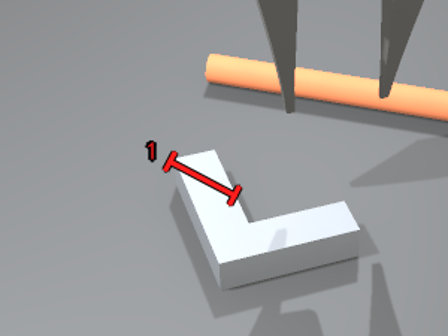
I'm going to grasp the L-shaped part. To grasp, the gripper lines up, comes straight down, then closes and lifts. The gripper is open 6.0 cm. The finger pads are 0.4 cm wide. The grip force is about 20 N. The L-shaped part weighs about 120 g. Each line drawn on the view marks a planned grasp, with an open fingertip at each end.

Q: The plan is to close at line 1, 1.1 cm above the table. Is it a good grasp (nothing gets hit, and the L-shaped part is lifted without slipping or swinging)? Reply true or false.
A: false
